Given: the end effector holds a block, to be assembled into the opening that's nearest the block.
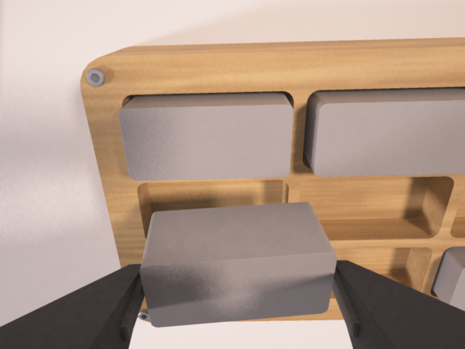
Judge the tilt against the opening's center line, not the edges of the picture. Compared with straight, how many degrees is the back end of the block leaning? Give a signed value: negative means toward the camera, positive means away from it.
+2°

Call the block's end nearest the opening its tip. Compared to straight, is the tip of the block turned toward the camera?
Yes

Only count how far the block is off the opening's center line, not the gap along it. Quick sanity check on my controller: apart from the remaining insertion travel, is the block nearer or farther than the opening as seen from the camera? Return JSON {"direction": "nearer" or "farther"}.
{"direction": "nearer"}

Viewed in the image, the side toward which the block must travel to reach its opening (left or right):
Left

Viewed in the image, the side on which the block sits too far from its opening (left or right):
Right

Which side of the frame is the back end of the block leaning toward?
Right
